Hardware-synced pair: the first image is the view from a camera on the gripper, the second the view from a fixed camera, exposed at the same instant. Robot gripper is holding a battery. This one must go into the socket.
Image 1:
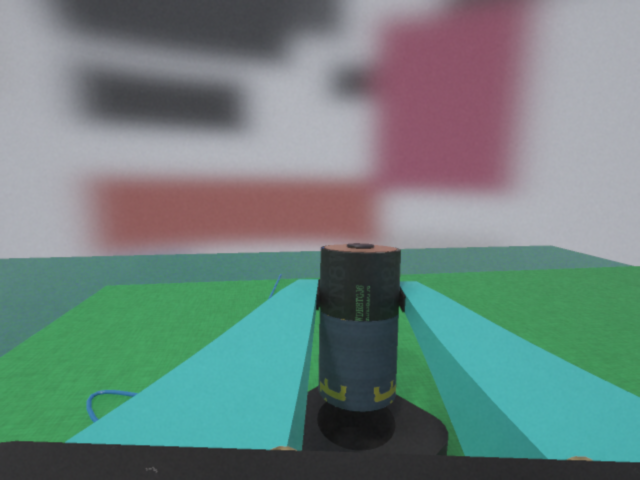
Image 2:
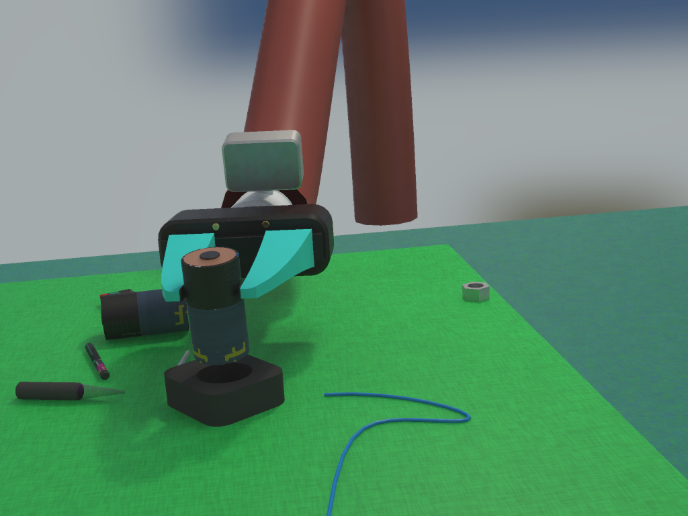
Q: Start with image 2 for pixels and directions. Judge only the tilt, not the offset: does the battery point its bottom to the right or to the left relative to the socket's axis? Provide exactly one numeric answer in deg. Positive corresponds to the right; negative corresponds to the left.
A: 1.5
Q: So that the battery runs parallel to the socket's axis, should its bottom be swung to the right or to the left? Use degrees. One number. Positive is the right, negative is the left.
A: -1.5
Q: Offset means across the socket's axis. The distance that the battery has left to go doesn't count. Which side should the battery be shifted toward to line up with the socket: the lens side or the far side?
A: the far side
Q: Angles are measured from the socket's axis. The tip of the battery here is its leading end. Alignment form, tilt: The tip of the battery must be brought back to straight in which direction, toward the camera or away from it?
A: The tip must be brought back 6.1° toward the camera.
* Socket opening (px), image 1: (355, 418)
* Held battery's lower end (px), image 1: (356, 389)
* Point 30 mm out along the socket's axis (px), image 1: (358, 355)
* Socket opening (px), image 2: (224, 372)
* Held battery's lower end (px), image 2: (221, 352)
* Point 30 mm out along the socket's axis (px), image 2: (219, 324)
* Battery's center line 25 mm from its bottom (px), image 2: (217, 314)
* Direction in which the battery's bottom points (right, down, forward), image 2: [0.07, 0.93, 0.35]
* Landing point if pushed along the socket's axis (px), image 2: (223, 373)
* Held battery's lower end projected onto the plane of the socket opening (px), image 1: (355, 416)
